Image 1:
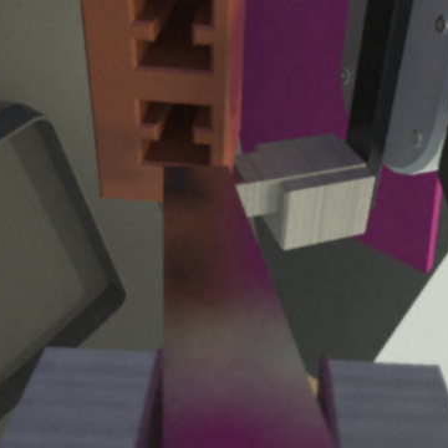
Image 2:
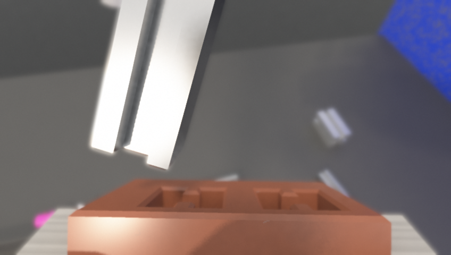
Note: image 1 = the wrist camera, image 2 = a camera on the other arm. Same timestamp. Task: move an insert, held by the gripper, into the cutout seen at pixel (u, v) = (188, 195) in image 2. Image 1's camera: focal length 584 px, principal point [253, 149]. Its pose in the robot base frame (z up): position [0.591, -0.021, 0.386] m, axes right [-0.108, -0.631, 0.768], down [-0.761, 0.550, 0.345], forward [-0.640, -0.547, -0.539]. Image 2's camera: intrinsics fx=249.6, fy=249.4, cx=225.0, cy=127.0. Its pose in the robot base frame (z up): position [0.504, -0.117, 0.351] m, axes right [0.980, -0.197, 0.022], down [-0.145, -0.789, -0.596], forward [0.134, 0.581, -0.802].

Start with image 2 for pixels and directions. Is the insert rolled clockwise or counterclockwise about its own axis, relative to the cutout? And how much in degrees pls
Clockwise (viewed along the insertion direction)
counterclockwise, 1°
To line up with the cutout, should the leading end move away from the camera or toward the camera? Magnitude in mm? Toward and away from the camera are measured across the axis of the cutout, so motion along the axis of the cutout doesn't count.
away, 4.8 mm
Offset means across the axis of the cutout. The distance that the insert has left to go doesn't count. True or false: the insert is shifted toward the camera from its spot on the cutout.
True
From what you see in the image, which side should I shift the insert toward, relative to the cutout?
The right
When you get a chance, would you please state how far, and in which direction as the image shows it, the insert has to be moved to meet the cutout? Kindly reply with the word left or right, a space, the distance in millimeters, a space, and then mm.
right 10.8 mm
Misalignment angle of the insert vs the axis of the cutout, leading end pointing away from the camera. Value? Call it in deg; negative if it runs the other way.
15
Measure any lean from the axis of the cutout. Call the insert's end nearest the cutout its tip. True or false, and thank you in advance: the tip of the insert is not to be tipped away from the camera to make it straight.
True
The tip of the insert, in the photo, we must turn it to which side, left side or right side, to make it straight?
right
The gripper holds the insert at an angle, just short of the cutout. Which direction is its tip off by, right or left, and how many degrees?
Left, 13 degrees
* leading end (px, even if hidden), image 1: [195, 195]
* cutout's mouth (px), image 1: [174, 135]
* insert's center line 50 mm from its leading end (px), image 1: [212, 297]
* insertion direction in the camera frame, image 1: [0.07, -0.52, 0.85]
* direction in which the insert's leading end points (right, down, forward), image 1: [-0.15, -0.26, 0.95]
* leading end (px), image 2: [143, 149]
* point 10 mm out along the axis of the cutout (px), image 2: [189, 156]
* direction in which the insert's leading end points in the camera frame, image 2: [-0.30, 0.94, 0.19]
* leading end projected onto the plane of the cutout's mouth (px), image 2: [142, 203]
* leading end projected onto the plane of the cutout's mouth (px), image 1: [202, 168]
